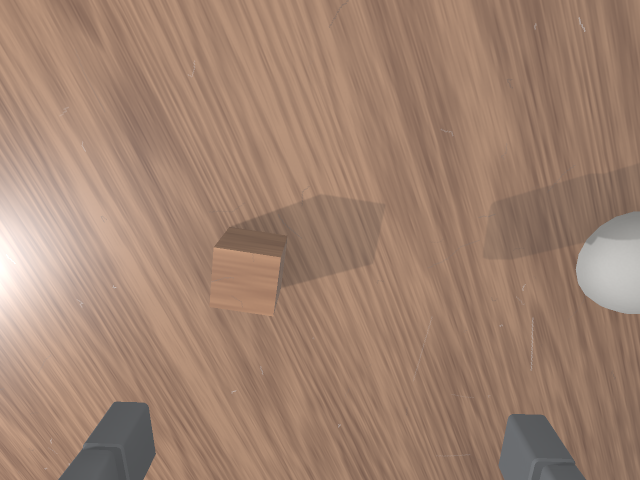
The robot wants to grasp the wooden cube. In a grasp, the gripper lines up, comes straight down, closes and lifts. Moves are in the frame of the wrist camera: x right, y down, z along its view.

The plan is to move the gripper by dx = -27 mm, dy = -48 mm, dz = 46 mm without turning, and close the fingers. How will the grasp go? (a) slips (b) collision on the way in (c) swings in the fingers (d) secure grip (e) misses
d

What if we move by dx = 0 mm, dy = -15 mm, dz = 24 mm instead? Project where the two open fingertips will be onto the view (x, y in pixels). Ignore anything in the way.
(181, 354) and (470, 362)

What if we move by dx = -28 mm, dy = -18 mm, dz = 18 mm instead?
(88, 349) and (390, 357)

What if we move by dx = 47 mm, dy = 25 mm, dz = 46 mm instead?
(319, 438) and (572, 447)

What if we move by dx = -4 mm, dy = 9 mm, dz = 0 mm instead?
(137, 462) and (486, 474)
